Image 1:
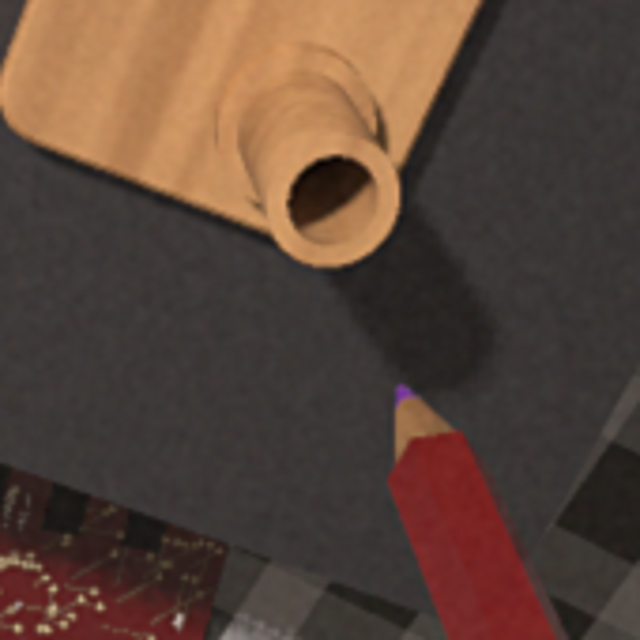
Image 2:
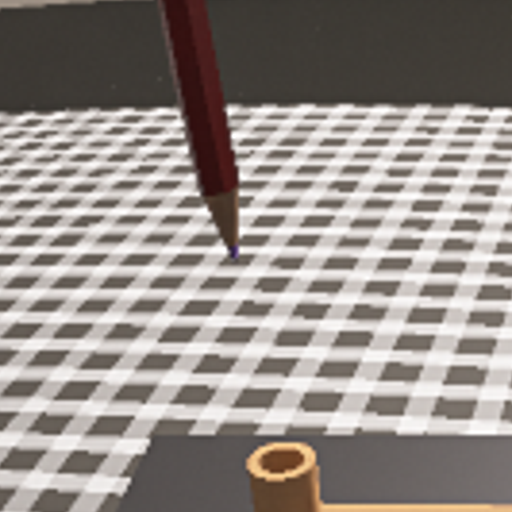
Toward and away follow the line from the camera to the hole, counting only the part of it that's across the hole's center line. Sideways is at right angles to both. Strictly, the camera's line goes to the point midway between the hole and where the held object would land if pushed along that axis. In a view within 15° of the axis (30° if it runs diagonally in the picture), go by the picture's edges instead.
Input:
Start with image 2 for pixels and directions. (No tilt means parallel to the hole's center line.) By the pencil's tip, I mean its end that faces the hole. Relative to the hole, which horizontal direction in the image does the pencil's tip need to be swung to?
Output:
Left
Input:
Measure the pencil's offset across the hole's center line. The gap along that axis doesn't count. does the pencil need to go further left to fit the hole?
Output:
no
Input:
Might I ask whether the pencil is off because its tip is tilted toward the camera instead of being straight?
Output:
No
